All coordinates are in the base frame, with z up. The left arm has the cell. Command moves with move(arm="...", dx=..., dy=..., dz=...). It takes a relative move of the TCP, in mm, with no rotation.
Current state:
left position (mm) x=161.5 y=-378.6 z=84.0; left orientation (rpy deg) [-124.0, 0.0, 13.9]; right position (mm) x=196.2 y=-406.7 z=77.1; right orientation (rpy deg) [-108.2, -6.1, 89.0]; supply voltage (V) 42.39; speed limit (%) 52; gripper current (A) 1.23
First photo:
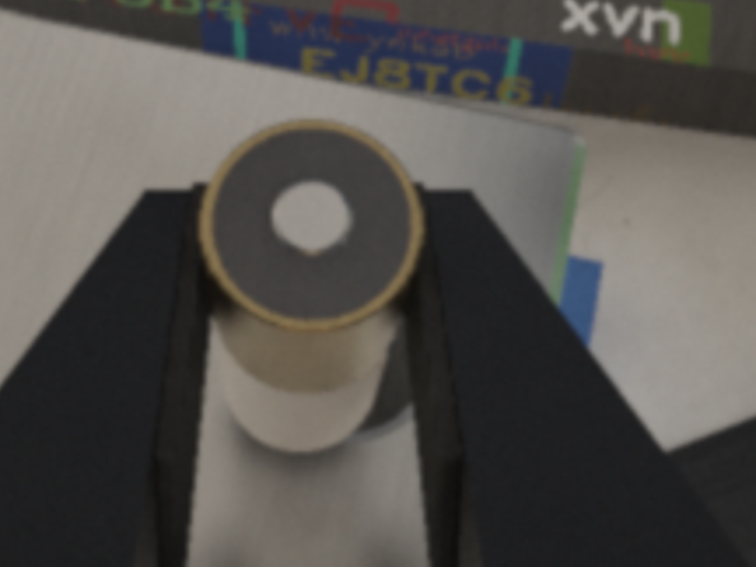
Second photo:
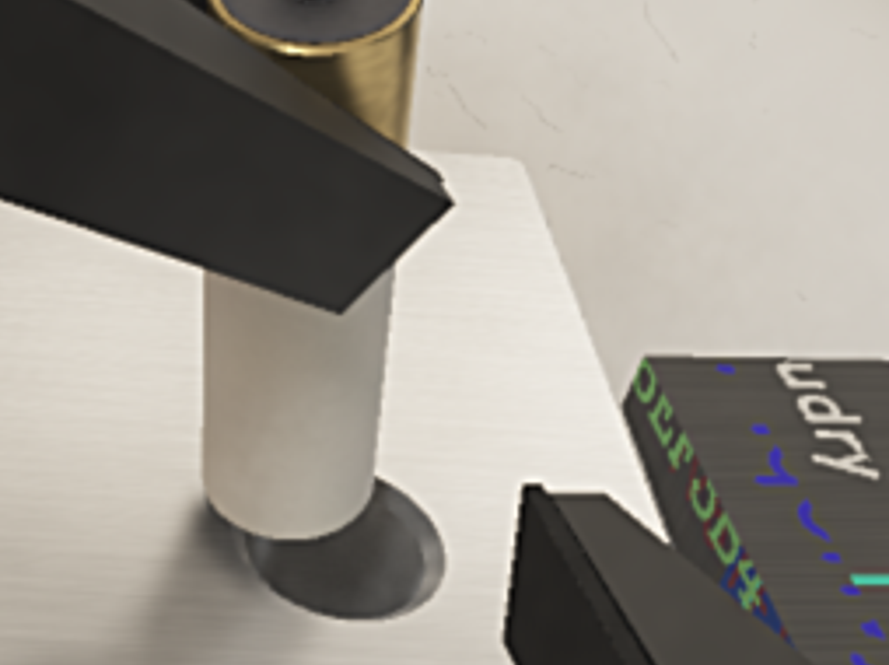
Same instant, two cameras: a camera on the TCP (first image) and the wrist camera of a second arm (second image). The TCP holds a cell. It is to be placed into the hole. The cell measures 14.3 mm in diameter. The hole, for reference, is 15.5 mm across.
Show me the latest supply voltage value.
42.39 V
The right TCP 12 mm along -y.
move(arm="right", dx=0.0, dy=-12.0, dz=0.0)
